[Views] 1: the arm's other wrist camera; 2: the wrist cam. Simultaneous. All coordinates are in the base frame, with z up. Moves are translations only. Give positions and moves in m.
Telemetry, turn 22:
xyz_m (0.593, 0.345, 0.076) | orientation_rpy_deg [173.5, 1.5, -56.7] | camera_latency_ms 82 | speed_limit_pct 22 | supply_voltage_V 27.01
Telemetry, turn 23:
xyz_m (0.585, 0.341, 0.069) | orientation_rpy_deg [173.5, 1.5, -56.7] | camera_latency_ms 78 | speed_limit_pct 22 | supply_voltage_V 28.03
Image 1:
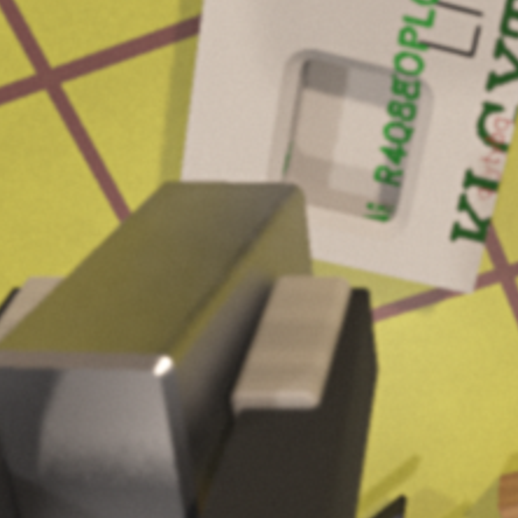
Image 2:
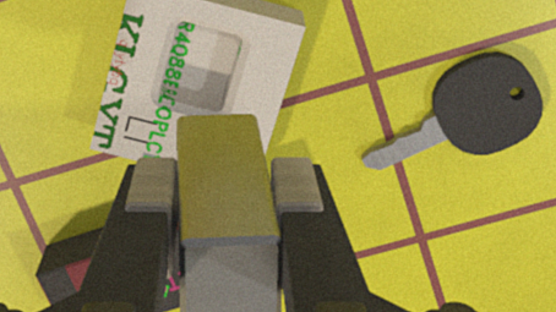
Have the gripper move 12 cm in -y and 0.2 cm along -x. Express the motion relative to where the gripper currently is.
(-0.002, -0.120, 0.000)
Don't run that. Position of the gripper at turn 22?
(0.593, 0.345, 0.076)
